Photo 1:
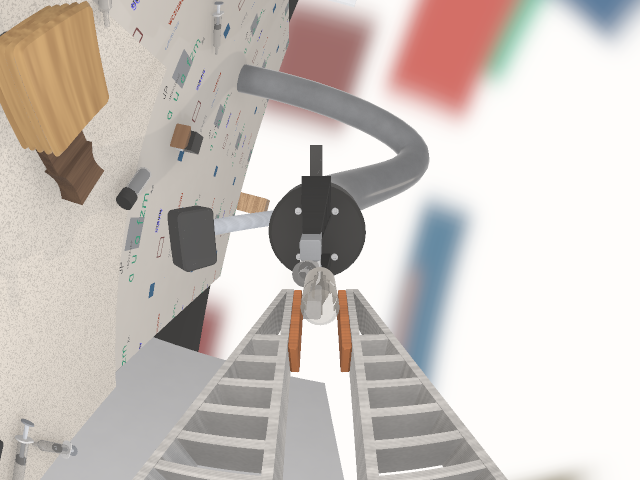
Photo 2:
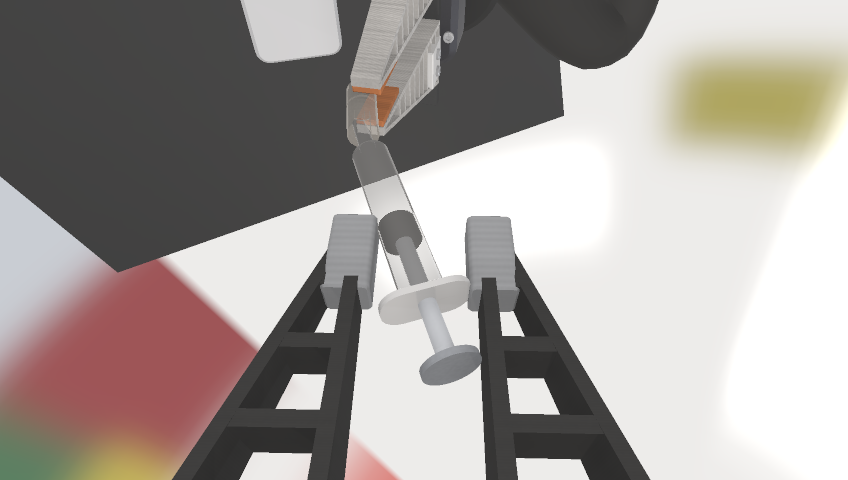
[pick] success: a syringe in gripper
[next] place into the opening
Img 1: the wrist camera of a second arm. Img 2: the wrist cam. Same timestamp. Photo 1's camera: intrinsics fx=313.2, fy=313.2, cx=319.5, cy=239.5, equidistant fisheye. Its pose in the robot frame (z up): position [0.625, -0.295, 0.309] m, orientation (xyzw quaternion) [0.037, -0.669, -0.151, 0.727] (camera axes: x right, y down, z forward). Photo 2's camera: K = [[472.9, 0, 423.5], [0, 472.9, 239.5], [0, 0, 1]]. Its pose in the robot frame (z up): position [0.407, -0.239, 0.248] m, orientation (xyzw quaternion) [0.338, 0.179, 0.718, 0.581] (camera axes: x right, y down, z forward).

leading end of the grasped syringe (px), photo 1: (302, 277)
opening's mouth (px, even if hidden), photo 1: (319, 281)
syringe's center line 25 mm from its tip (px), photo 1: (306, 272)
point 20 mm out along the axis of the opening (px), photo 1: (319, 266)
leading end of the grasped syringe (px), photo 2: (358, 123)
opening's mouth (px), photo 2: (363, 134)
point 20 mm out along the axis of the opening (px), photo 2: (365, 179)
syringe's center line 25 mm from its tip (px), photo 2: (380, 180)
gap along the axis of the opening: 2 mm
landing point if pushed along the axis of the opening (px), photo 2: (358, 118)
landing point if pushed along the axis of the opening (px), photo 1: (302, 279)
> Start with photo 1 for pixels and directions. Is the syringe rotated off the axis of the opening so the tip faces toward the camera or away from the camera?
toward
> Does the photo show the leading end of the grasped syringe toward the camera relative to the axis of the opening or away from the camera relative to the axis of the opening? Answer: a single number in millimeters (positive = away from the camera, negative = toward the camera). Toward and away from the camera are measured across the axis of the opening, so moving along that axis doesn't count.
0
